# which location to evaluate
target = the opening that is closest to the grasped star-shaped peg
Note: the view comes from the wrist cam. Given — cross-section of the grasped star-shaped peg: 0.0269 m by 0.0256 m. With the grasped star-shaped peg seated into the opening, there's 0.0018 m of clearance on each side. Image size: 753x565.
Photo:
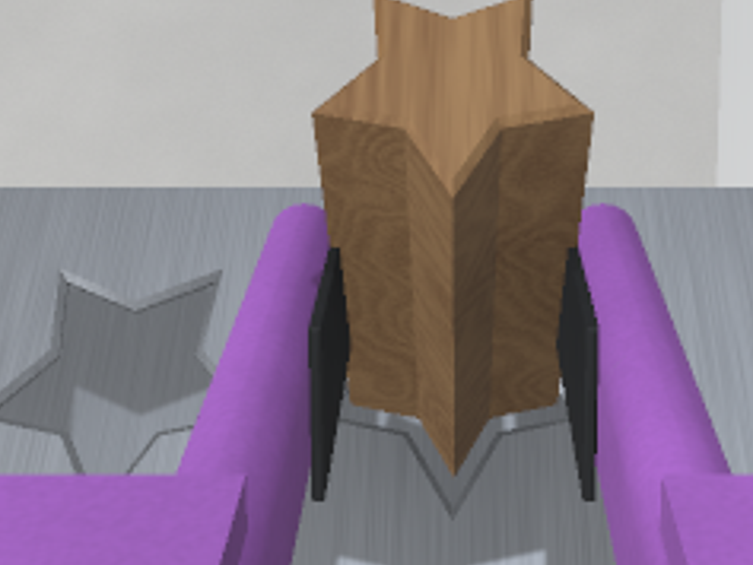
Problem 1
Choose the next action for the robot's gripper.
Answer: It's lined up and straight, so guide it straight in.

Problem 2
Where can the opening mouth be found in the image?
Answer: x=452, y=372

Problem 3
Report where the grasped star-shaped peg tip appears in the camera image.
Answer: x=454, y=376

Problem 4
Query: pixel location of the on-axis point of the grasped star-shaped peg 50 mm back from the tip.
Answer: x=453, y=152

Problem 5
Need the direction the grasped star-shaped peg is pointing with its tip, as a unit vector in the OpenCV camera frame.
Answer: [0.00, 0.68, 0.73]

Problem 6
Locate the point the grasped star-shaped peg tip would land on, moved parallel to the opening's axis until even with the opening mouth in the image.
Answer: x=454, y=377
